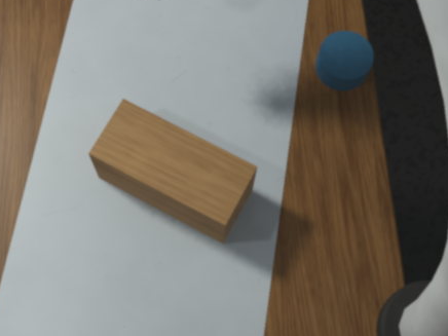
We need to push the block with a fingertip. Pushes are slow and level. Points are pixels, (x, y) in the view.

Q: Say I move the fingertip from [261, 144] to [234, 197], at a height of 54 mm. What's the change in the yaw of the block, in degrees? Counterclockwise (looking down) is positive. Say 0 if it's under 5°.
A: -24
